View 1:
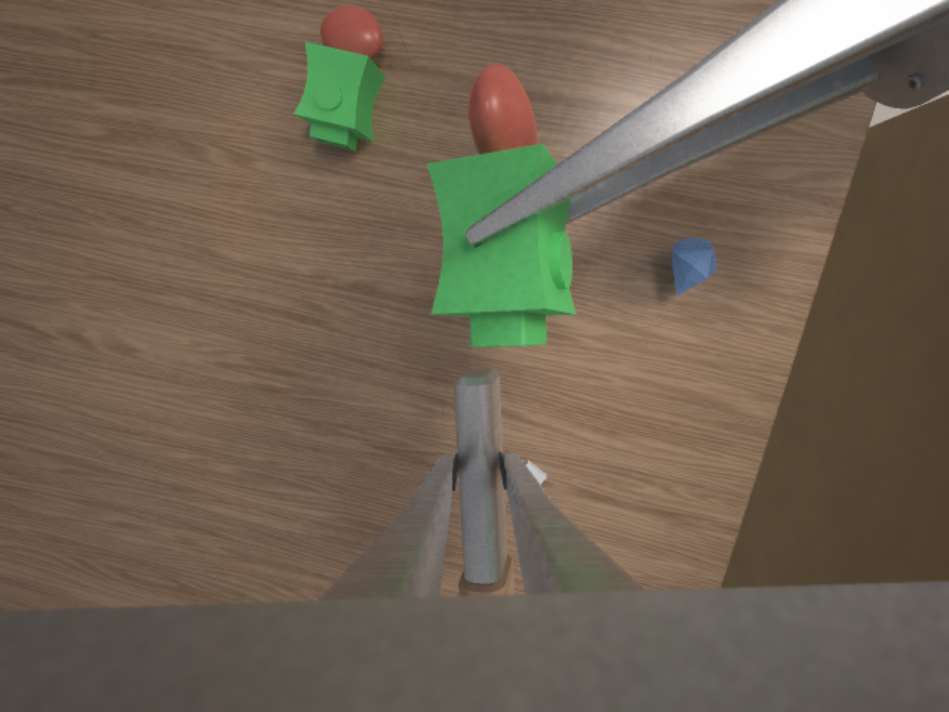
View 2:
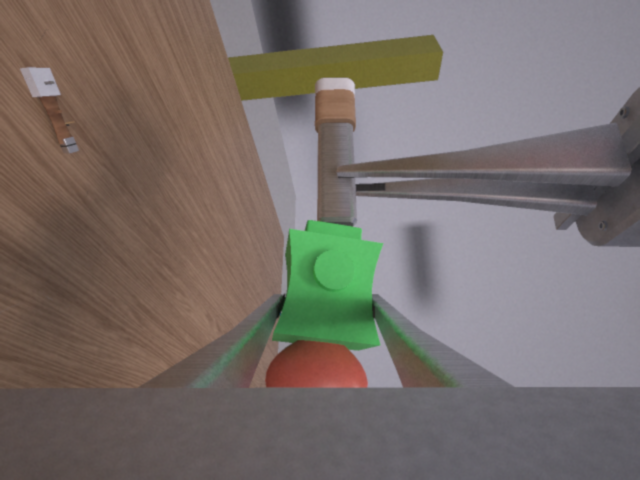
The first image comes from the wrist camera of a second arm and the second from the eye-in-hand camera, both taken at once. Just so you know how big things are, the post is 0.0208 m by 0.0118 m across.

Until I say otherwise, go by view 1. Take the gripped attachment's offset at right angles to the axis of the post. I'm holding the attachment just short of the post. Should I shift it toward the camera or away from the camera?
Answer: I should shift it toward the camera.
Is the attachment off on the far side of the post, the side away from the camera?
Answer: Yes
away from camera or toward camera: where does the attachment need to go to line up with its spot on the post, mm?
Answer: toward camera, 1.0 mm
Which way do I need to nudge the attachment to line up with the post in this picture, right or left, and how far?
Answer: Left, 10.6 mm
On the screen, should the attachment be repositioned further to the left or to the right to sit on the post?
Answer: It should be repositioned further to the left.
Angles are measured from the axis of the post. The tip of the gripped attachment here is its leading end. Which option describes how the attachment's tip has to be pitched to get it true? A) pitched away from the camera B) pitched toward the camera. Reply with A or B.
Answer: A
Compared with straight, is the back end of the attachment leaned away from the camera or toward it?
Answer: Away from the camera
